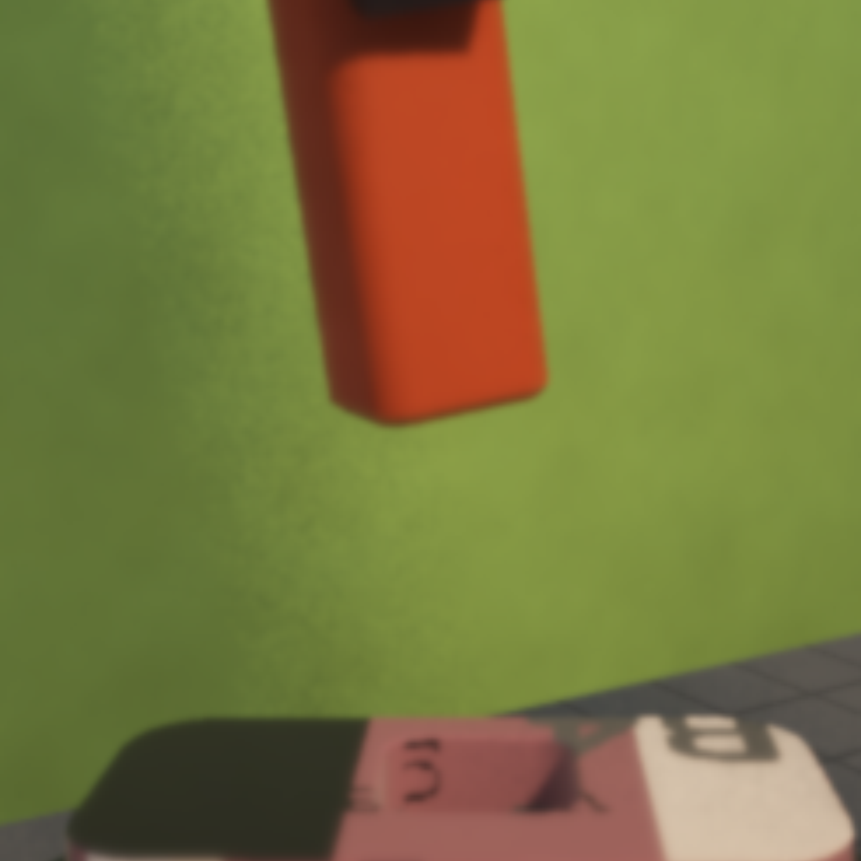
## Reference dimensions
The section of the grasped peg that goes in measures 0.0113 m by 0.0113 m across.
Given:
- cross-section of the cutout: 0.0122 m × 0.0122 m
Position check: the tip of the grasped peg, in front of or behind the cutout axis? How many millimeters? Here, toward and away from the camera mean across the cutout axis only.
behind, 1.7 mm
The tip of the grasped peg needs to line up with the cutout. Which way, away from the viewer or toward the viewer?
toward
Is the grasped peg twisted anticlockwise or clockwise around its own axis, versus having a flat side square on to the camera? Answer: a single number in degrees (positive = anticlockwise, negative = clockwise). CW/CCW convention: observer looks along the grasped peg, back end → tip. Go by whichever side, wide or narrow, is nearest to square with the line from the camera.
+21
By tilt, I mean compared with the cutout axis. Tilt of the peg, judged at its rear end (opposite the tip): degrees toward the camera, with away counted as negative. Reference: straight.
4°
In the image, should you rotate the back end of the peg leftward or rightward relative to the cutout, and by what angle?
Rightward, 7°
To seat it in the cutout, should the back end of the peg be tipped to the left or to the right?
right
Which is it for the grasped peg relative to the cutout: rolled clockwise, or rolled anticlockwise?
anticlockwise
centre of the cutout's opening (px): (478, 771)
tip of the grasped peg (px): (438, 402)
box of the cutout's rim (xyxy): [370, 735, 582, 812]
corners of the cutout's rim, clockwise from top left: (387, 735), (572, 736), (582, 812), (370, 811)
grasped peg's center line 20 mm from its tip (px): (391, 63)
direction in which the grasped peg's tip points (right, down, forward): [0.13, 0.97, 0.21]
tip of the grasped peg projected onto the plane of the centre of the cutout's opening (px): (442, 761)
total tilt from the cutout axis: 8°
